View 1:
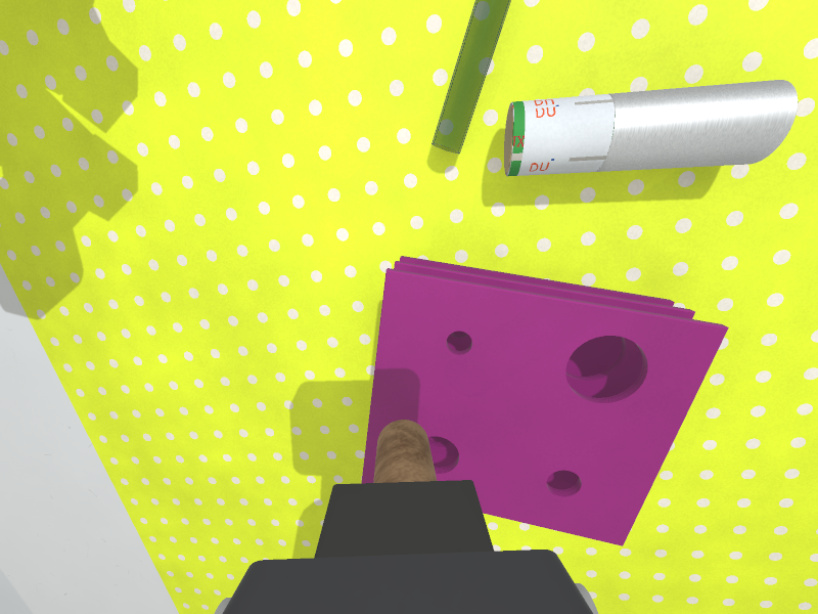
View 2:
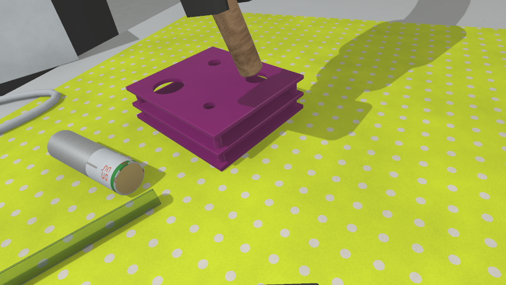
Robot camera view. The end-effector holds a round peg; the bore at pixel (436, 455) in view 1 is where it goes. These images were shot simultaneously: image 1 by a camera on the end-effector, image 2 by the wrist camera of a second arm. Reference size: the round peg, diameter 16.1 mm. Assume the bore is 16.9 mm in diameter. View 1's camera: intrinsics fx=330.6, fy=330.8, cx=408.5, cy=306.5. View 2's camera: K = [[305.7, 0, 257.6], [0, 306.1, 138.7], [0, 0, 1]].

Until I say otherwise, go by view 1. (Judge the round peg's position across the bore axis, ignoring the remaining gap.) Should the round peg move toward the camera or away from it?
away

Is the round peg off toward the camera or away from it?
toward

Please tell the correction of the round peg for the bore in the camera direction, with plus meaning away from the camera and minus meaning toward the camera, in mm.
+16.2 mm

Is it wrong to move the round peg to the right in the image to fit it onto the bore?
No

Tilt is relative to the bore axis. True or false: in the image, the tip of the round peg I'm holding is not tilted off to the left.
False

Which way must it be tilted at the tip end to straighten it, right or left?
right

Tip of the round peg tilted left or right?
Left

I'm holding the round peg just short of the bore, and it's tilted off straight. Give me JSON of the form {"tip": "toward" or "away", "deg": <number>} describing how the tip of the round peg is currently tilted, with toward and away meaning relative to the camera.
{"tip": "away", "deg": 13.4}

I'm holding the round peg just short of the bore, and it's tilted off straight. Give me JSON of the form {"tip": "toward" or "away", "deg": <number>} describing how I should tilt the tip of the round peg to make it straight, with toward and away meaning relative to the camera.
{"tip": "toward", "deg": 13.4}

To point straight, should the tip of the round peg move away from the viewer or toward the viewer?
toward
